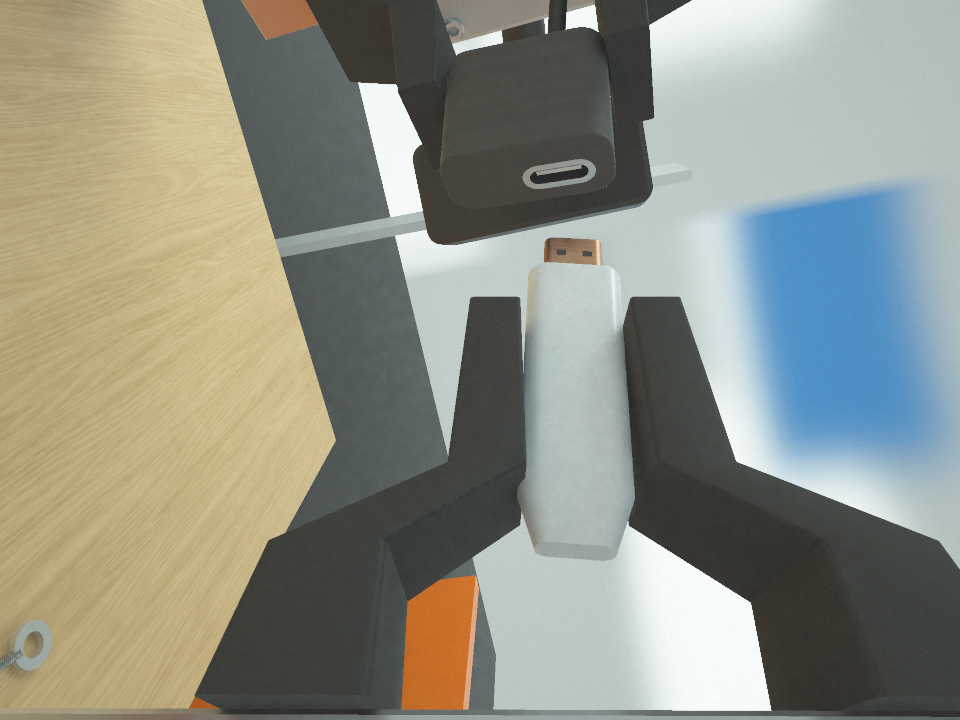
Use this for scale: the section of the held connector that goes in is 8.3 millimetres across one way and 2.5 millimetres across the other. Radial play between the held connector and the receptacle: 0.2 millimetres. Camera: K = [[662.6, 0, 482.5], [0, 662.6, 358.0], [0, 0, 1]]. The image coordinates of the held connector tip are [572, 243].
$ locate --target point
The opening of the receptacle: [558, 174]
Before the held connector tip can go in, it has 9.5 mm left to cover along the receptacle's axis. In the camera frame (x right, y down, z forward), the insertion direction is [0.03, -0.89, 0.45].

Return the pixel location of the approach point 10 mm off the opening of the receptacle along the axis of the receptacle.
[560, 229]

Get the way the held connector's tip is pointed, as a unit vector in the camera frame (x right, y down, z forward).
[0.08, -0.79, 0.61]

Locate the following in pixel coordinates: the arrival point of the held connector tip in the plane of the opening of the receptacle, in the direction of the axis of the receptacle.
[571, 193]

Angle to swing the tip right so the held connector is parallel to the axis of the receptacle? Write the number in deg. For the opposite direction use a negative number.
-1

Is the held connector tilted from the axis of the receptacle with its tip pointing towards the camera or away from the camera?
Away

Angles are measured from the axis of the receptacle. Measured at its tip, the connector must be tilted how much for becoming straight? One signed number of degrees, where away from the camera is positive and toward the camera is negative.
-11°

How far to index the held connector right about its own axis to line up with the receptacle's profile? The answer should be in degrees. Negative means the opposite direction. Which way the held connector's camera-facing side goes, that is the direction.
-15

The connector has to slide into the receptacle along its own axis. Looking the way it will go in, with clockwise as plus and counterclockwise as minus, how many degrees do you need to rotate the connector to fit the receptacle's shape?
-15°

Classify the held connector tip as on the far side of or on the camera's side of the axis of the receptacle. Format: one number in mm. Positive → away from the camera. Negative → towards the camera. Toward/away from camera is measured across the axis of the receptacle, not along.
4.2

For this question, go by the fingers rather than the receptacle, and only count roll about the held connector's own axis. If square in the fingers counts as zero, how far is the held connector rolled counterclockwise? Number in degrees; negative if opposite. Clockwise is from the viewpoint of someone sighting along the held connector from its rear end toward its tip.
-1

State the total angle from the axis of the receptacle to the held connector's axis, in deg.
11 deg
